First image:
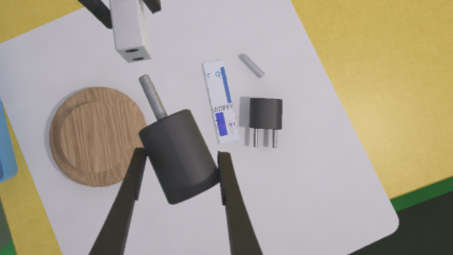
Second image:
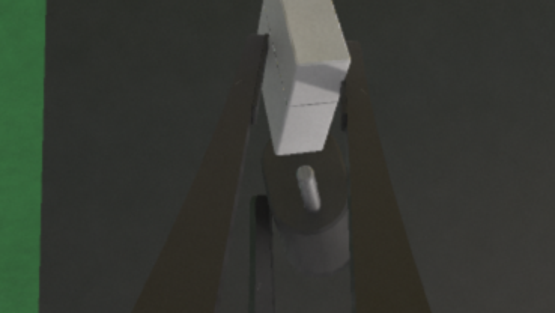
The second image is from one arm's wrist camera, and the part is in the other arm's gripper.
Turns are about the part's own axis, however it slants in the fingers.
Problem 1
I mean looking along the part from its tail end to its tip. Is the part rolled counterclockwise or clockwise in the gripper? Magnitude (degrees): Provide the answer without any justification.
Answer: Counterclockwise, 1°

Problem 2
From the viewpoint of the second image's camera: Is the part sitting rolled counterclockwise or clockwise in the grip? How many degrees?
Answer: Clockwise, 1°

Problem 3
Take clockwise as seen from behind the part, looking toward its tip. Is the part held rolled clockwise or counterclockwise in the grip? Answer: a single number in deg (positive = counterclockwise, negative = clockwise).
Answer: 1
